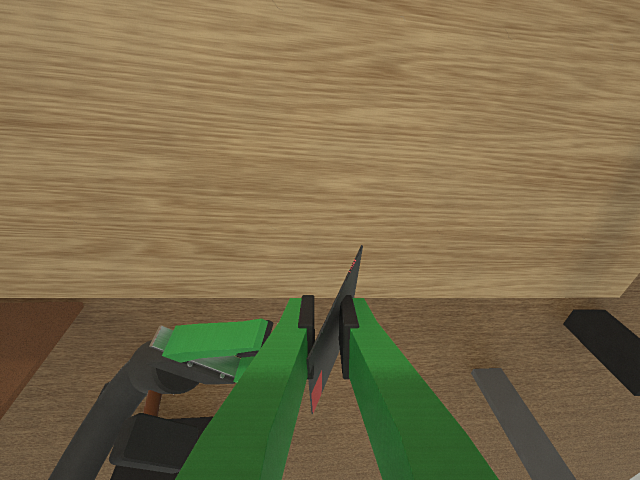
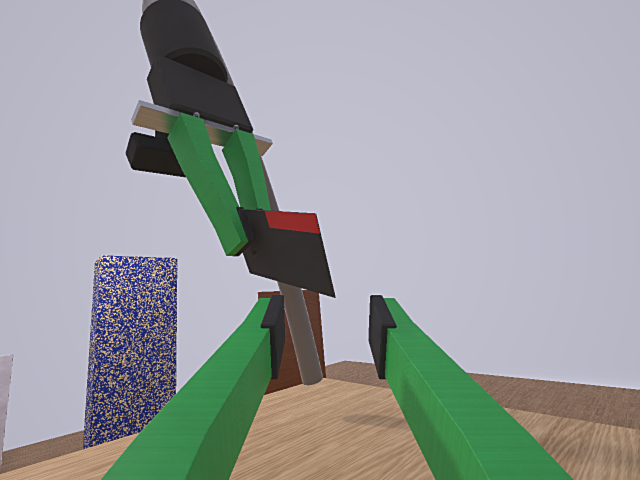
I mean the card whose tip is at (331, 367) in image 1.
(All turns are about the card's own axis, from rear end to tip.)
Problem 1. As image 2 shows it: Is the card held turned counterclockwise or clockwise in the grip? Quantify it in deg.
counterclockwise, 25°
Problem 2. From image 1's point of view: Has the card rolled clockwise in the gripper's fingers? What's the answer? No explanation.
yes
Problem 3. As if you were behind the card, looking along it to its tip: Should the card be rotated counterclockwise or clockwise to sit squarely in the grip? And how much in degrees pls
counterclockwise, 25°
